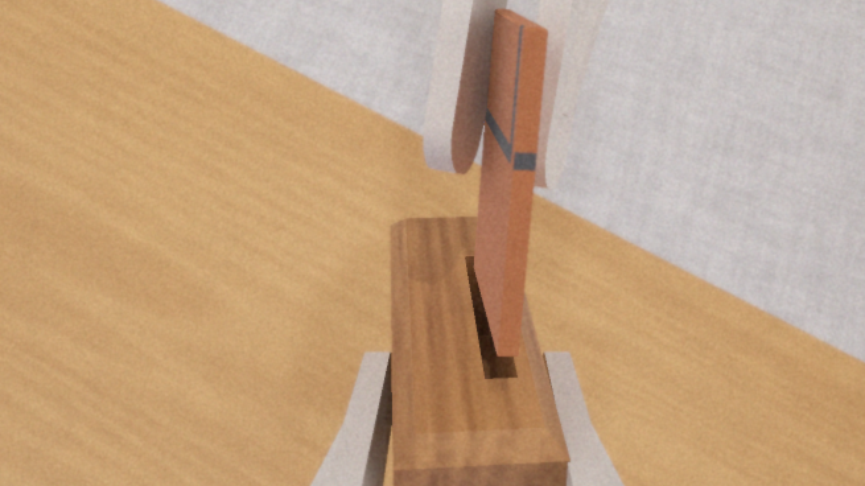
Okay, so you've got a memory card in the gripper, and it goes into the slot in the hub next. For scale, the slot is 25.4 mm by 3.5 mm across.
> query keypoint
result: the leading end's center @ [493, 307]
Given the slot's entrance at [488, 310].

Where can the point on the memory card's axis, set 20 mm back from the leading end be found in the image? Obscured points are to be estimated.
[507, 132]
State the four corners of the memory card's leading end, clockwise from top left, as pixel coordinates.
[473, 268], [490, 268], [518, 357], [497, 357]
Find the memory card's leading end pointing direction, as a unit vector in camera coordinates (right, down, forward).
[-0.07, 0.96, 0.27]
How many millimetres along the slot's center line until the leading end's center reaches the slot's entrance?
4 mm
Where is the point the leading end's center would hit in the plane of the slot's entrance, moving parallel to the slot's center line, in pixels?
[492, 336]
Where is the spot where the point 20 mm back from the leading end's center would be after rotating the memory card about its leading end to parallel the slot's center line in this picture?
[498, 142]
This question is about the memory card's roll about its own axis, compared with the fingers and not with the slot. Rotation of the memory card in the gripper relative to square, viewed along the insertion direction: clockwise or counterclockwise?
Counterclockwise
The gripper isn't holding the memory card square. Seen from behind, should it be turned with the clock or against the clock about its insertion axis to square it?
It should be turned with the clock.
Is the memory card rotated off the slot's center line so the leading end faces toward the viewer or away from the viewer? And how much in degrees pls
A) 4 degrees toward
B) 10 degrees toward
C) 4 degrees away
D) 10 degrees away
B
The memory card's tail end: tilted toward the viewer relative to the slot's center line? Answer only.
no
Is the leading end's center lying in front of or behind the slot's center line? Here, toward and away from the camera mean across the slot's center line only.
in front
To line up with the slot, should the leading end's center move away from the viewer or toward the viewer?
away
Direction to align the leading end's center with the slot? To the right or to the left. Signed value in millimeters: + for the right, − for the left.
-1
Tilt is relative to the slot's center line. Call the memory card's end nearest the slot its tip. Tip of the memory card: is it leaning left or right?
Left.
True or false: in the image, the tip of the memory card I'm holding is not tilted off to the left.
False
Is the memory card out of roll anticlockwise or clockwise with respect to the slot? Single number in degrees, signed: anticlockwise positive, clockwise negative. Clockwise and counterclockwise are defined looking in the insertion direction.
0
